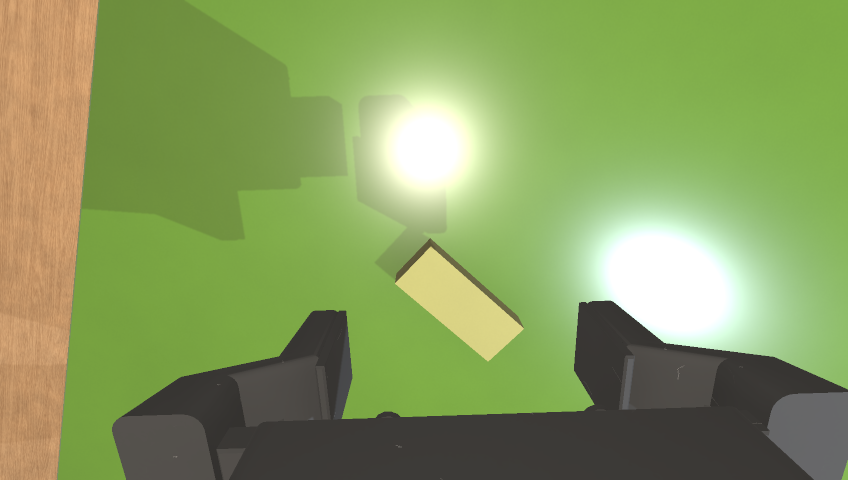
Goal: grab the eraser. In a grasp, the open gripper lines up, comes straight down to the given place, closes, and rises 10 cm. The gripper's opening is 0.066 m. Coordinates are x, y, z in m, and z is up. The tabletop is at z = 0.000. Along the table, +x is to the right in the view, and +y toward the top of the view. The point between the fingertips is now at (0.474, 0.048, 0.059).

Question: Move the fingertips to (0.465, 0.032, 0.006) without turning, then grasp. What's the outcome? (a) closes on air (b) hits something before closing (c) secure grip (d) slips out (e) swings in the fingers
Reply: b

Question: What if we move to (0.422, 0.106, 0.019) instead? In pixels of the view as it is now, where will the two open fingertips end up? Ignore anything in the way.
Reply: (209, 133) and (401, 127)

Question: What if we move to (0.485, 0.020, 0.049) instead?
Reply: (392, 402) and (590, 395)

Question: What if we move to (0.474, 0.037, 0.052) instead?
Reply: (355, 362) and (564, 355)
